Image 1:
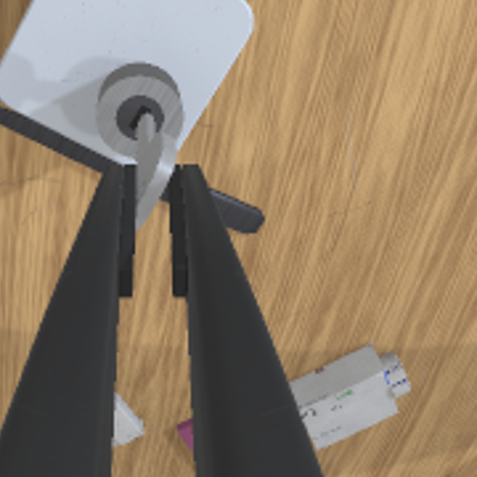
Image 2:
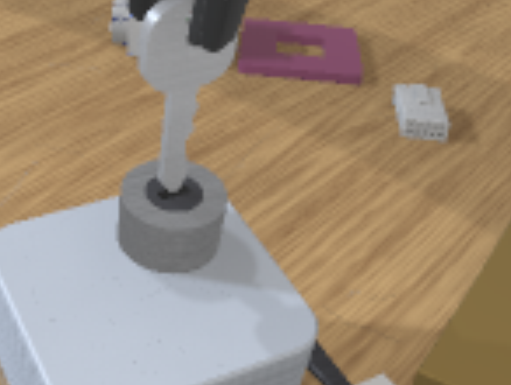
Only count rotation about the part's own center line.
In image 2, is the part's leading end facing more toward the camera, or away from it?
Away

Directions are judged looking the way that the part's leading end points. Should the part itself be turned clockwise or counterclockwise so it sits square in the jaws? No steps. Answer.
Counterclockwise

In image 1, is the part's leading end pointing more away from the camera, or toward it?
Away
